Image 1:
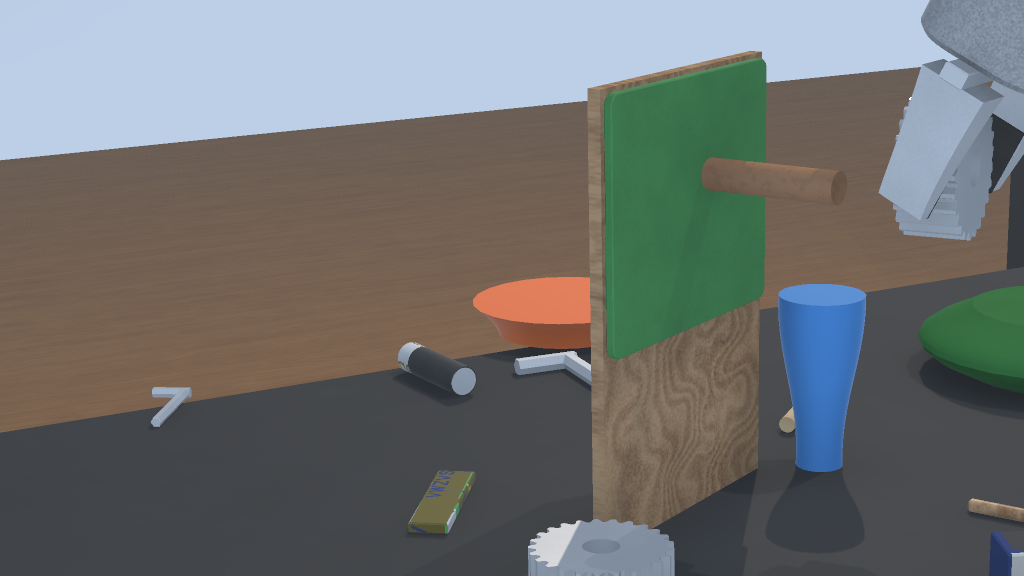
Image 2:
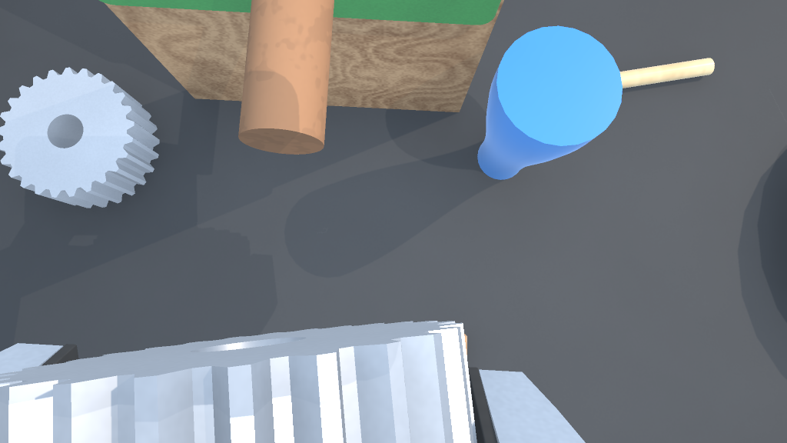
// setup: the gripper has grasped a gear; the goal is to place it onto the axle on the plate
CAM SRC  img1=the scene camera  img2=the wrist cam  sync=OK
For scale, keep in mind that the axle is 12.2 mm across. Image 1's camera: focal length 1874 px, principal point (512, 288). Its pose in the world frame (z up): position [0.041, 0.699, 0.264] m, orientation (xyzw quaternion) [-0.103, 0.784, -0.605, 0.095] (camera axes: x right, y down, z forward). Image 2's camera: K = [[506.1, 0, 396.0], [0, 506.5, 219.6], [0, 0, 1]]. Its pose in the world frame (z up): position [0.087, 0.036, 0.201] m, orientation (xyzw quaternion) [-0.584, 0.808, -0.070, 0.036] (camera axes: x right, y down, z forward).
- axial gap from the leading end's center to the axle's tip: 28 mm
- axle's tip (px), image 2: (281, 142)
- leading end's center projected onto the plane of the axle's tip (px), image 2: (270, 115)
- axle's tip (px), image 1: (839, 188)
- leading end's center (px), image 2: (250, 344)
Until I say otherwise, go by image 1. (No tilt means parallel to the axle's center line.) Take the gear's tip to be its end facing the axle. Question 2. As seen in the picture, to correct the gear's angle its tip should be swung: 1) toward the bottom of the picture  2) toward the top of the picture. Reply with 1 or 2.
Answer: 2
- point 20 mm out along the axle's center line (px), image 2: (270, 280)
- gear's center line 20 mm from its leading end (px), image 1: (971, 167)
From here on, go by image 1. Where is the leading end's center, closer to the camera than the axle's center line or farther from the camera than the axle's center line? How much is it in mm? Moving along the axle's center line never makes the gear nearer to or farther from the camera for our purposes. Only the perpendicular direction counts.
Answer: closer, 2 mm
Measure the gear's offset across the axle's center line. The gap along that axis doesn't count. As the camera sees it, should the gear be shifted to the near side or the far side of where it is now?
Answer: the far side
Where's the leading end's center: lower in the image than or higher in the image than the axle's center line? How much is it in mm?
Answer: higher, 11 mm
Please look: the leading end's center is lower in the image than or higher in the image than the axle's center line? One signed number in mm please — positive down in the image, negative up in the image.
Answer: -11
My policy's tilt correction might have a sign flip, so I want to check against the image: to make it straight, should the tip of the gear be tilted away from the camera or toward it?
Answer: The tip should be tilted away from the camera.
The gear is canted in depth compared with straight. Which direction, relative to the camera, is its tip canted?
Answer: Toward the camera
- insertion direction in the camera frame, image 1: [-0.80, -0.13, 0.59]
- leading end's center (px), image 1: (913, 163)
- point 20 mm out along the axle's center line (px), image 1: (891, 194)
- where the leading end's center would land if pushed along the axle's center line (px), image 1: (840, 156)
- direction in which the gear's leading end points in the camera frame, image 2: [-0.10, -0.98, 0.15]
